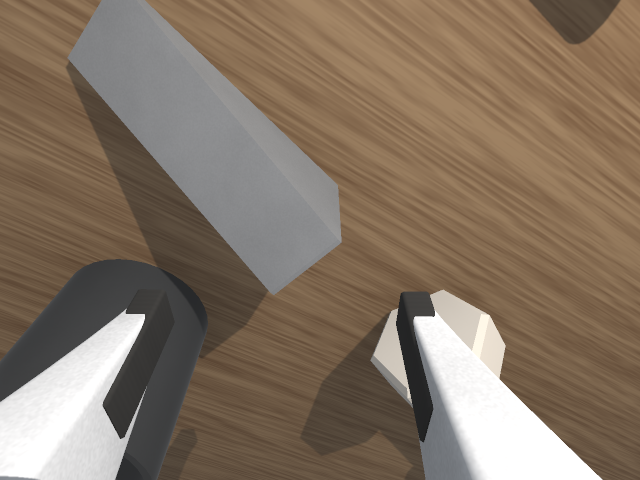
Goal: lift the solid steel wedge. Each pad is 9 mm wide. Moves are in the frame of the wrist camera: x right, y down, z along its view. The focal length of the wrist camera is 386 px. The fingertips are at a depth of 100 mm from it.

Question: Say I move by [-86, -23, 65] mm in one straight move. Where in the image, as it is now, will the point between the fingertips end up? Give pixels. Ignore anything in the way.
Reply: [96, 226]

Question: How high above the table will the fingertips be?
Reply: 33 mm

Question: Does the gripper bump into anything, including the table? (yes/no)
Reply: no
